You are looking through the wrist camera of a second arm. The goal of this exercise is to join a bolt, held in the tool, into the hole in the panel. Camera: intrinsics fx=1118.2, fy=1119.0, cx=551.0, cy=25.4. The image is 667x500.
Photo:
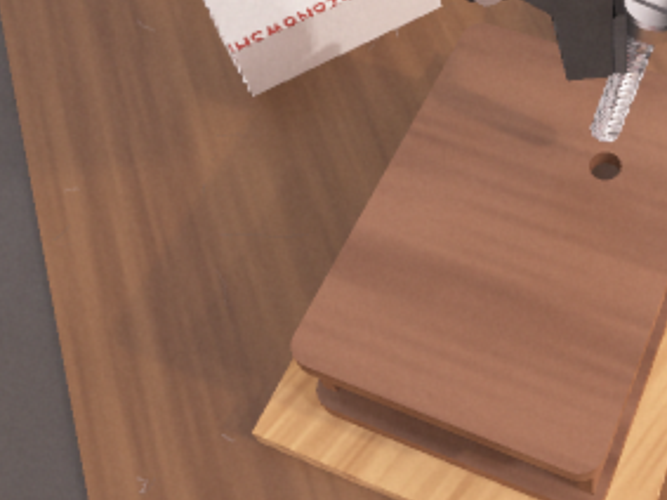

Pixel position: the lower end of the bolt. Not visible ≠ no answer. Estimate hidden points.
(604, 131)
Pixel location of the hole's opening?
(605, 166)
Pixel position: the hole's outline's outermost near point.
(605, 180)
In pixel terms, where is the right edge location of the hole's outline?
(621, 165)
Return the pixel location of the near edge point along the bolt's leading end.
(604, 143)
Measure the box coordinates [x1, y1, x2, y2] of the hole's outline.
[589, 152, 621, 180]
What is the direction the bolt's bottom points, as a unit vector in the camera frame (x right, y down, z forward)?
[-0.21, 0.68, 0.70]
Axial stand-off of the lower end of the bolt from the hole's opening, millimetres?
8.9 mm
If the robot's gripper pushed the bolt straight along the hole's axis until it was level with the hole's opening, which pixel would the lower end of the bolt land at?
(604, 155)
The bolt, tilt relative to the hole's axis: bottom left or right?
left
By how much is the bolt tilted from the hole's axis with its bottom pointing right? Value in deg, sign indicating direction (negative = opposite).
-14.3
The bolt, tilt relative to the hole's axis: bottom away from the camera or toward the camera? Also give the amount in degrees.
toward, 6.6°
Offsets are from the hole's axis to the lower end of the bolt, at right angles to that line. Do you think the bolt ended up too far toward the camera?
No
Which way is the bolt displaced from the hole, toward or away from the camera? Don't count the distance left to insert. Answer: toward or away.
away
